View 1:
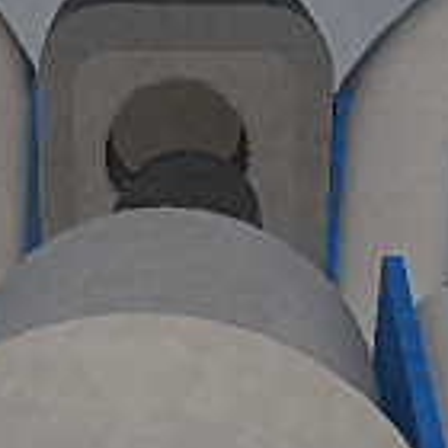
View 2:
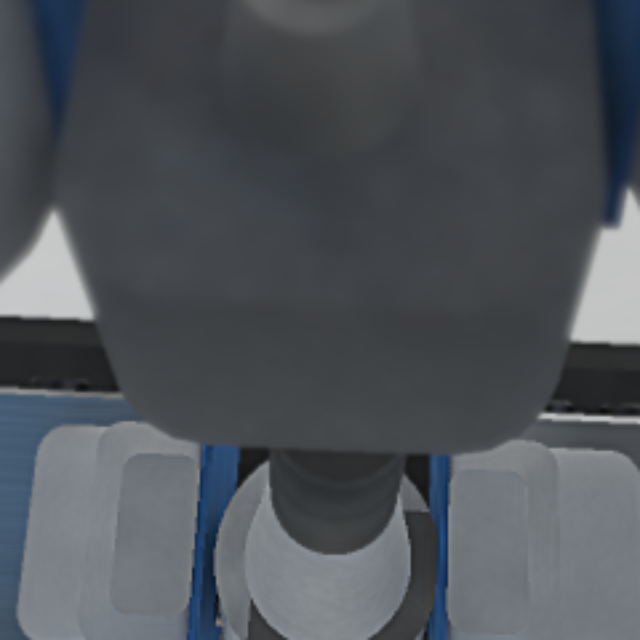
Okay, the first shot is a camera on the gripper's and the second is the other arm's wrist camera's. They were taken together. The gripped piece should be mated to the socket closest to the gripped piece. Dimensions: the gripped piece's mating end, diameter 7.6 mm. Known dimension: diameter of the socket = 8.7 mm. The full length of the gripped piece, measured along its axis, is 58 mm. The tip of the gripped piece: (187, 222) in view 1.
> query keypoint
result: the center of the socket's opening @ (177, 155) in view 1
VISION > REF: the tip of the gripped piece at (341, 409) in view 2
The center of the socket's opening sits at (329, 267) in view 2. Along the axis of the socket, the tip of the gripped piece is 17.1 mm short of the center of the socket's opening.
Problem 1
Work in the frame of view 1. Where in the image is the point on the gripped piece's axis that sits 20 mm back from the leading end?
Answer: (174, 341)
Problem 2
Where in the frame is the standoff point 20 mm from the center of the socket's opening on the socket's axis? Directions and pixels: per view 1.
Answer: (182, 239)
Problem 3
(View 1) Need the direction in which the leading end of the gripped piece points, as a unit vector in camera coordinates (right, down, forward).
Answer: [0.04, -0.42, 0.90]
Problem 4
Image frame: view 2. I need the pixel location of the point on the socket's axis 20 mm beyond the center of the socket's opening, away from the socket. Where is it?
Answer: (336, 425)
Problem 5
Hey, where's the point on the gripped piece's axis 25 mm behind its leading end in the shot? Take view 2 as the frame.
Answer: (329, 540)
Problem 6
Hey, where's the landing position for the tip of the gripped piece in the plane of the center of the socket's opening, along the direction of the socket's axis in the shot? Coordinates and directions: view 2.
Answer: (336, 270)
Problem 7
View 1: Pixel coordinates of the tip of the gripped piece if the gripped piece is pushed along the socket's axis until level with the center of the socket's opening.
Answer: (182, 153)
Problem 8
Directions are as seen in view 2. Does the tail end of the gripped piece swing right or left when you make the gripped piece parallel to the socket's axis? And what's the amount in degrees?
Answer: 2° right
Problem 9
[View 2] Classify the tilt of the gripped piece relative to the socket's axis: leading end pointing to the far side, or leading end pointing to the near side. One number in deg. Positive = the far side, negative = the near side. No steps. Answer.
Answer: 0
